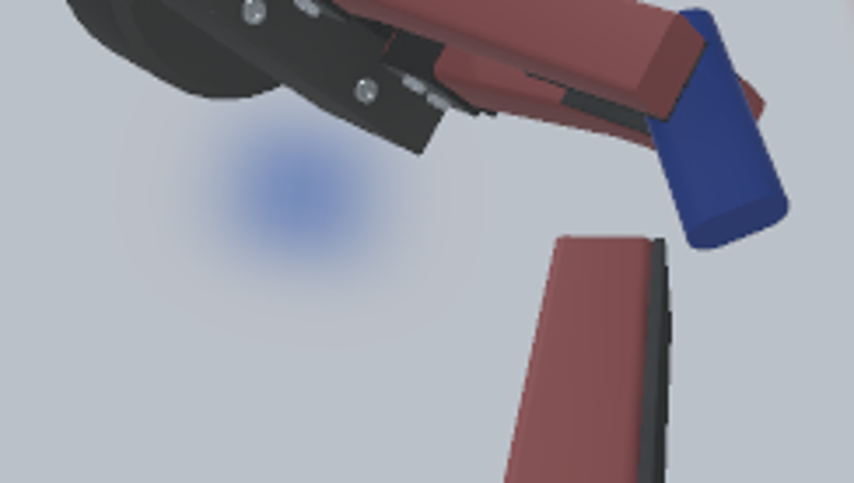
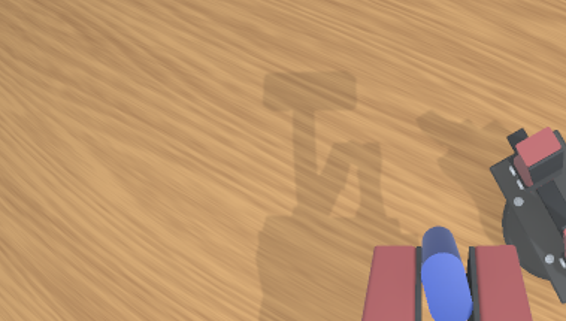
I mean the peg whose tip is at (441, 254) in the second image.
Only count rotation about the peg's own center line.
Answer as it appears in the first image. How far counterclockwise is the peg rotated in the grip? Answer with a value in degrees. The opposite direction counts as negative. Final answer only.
-13.7
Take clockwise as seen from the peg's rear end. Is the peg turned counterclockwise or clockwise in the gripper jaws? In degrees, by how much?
13.7 degrees counterclockwise
